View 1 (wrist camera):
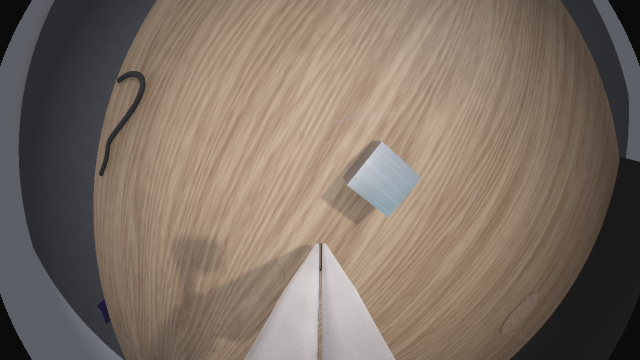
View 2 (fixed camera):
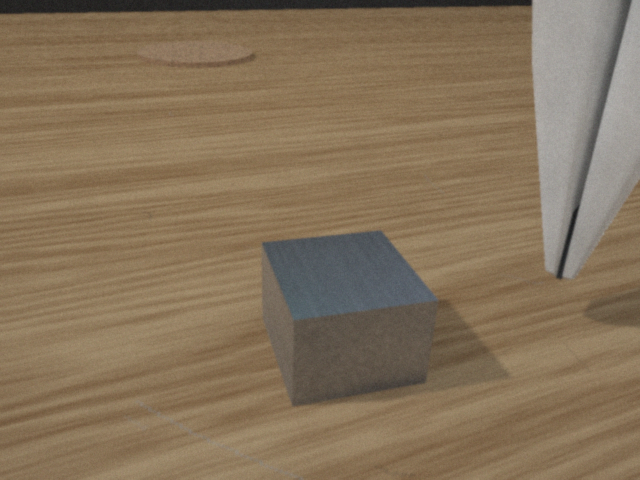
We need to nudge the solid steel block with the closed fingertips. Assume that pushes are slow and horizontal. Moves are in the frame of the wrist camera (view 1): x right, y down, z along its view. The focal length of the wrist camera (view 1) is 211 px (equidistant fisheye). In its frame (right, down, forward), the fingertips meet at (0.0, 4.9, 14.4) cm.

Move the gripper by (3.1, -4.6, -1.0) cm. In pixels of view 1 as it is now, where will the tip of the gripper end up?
(368, 183)

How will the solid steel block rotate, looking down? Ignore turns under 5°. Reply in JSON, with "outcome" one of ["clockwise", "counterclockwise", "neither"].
{"outcome": "clockwise"}

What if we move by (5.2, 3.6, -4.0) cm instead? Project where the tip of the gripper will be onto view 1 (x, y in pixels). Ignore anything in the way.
(405, 316)
